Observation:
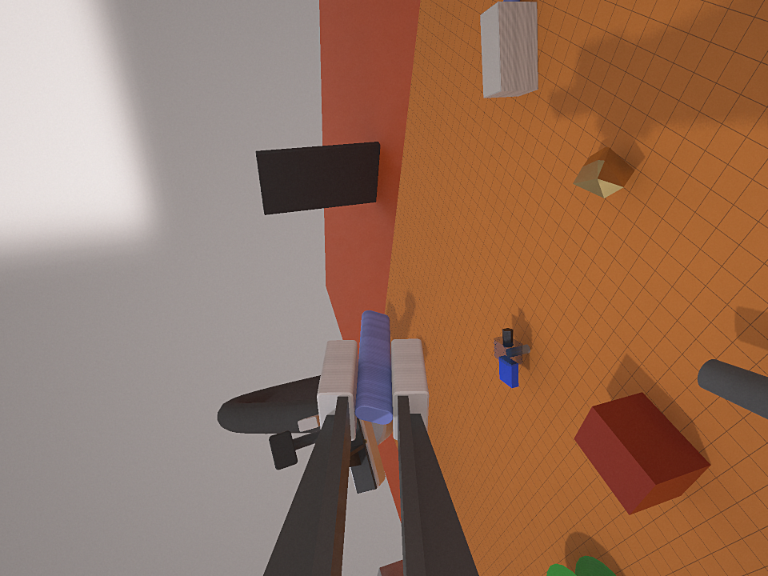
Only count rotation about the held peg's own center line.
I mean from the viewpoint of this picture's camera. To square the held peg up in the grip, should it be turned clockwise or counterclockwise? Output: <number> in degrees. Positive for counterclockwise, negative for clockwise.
19

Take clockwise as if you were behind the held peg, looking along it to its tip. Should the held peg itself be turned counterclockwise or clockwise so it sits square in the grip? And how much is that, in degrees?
19 deg counterclockwise

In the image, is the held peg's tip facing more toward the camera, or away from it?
Away
